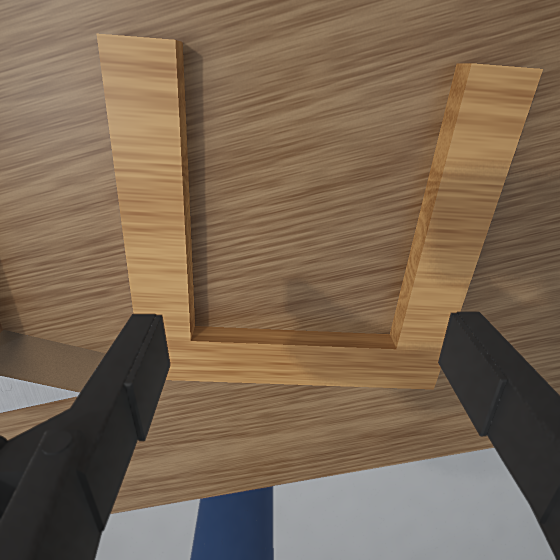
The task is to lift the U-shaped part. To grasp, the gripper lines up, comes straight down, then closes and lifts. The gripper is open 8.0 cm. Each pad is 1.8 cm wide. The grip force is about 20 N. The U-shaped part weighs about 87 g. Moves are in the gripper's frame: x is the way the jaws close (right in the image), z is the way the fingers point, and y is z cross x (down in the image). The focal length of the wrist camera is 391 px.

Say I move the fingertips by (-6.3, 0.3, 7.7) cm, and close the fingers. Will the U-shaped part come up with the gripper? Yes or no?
Yes

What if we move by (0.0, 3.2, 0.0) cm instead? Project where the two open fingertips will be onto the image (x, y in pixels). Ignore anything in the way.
(179, 418) and (423, 415)

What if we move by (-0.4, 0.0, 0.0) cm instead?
(152, 340) and (429, 337)
